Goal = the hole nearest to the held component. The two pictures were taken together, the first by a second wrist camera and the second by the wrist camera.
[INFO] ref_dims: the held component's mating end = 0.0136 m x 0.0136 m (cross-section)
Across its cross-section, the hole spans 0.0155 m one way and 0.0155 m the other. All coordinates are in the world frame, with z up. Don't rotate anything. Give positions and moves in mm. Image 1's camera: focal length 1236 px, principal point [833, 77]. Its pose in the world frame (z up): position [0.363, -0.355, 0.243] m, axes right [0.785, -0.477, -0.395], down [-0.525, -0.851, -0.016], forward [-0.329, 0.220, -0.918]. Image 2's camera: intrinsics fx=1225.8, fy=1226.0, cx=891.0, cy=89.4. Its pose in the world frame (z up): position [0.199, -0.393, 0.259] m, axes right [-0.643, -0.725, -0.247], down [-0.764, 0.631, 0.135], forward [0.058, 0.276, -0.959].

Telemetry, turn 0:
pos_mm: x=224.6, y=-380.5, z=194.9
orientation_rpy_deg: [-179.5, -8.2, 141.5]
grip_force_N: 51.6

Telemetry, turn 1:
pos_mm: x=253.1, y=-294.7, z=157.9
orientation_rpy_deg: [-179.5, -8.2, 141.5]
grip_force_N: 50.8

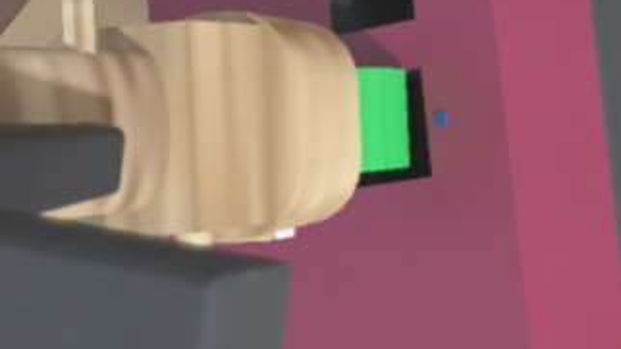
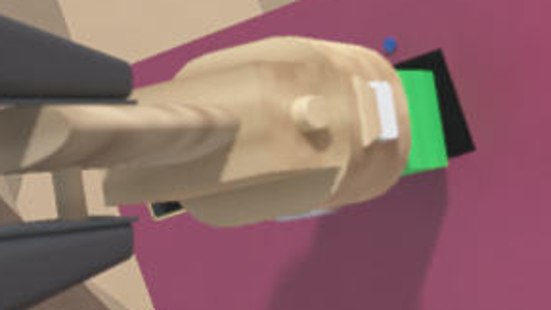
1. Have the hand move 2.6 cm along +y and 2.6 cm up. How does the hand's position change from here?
x=0.0, y=26.0, z=26.0

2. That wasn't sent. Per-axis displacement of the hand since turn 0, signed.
x=28.5, y=85.8, z=-37.0

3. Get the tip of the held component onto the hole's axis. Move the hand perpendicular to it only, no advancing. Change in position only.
x=0.6, y=-1.9, z=0.0
